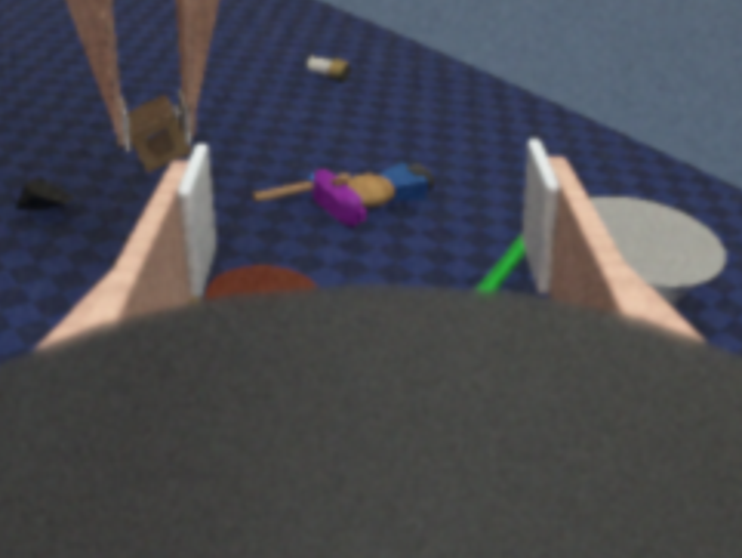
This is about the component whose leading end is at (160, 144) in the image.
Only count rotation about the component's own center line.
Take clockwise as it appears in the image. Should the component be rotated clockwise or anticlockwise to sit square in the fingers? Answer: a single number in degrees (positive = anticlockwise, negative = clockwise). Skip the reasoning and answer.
-20
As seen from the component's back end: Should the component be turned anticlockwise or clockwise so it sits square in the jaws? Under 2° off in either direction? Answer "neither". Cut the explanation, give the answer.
anticlockwise
